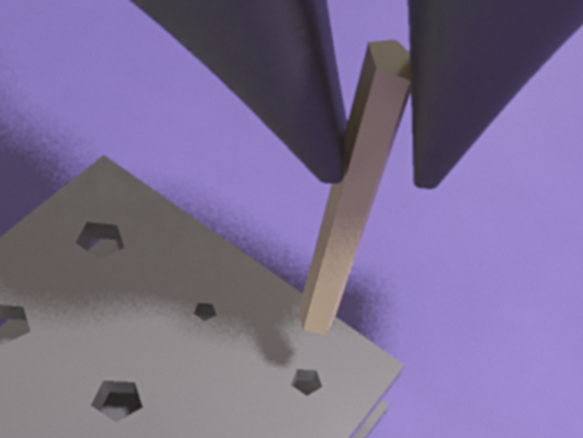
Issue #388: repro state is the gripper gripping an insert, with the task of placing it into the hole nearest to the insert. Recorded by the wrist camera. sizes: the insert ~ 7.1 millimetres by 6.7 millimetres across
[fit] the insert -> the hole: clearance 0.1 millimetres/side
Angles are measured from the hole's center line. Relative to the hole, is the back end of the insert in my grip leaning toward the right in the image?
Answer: Yes
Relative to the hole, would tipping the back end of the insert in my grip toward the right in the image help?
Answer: No
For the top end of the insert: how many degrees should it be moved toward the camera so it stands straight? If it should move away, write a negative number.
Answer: +4.9°
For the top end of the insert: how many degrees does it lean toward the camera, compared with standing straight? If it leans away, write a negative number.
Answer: -4.9°
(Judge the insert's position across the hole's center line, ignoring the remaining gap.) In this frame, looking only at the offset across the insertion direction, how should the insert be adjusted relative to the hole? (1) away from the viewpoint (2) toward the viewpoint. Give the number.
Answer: 2
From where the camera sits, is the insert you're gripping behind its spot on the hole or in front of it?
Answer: Behind
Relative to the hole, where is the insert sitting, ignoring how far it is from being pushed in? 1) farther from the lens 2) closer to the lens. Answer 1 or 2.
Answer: 1
